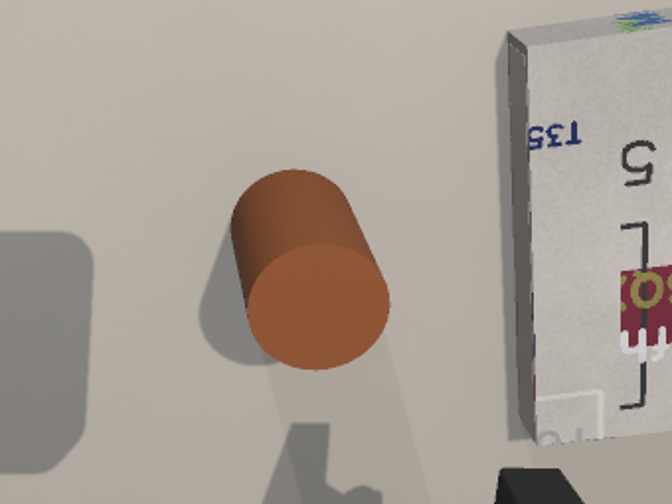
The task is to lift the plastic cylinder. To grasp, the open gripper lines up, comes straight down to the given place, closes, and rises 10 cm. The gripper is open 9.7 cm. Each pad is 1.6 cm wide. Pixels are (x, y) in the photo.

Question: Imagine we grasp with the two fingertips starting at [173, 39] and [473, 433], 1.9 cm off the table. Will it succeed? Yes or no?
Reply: Yes
